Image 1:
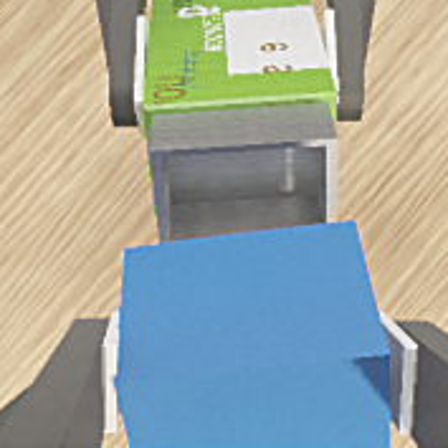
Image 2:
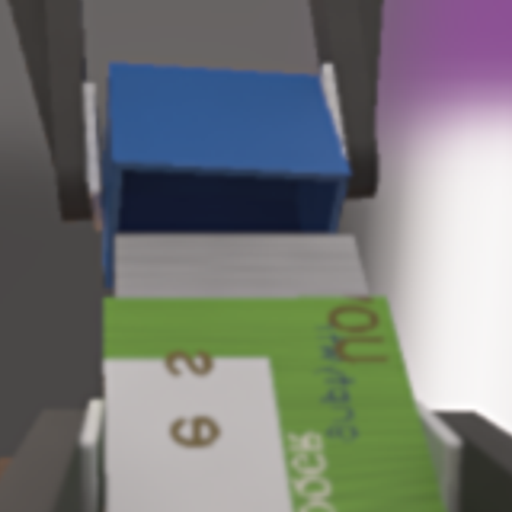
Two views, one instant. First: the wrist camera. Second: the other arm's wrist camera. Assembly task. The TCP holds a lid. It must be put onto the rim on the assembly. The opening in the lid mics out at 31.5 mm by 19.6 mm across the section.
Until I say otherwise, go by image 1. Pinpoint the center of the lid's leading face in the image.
[246, 292]
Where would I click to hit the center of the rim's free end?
[245, 196]
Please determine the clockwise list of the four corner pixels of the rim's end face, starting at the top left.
[149, 151], [338, 138], [336, 238], [159, 249]
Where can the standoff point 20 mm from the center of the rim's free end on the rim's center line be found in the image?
[251, 260]
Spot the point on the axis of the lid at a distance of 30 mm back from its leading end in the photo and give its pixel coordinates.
[258, 429]
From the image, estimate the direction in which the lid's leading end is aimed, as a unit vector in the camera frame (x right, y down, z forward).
[0.00, -0.62, 0.78]
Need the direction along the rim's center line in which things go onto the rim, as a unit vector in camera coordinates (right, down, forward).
[0.01, -0.59, 0.80]
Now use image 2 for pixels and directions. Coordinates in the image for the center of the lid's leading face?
[223, 233]
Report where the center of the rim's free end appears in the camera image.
[230, 293]
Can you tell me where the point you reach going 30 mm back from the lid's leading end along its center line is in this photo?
[207, 133]
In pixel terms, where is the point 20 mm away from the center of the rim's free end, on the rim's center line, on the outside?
[218, 207]
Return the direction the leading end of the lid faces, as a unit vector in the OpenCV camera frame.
[0.06, 0.66, -0.75]
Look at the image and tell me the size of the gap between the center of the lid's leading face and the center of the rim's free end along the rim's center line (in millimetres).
21 mm
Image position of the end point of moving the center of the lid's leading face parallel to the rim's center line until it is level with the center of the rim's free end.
[235, 323]
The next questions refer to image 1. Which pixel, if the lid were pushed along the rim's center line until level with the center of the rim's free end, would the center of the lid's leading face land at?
[240, 223]
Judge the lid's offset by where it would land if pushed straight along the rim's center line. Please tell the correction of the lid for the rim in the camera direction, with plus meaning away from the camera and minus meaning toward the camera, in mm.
-5 mm
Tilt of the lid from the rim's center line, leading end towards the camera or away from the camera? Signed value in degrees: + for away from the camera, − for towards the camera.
-2
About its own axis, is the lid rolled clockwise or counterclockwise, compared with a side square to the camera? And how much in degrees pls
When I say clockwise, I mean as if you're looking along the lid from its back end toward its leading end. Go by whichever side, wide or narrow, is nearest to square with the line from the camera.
counterclockwise, 2°
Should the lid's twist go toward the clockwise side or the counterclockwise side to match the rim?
clockwise
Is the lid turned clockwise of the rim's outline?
No.
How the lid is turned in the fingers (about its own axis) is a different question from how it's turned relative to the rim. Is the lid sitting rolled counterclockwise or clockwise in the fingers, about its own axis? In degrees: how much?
counterclockwise, 9°
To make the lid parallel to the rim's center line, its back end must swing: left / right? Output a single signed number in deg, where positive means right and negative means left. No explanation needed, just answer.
0
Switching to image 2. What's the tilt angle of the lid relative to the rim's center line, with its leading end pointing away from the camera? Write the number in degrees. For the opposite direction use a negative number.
-2
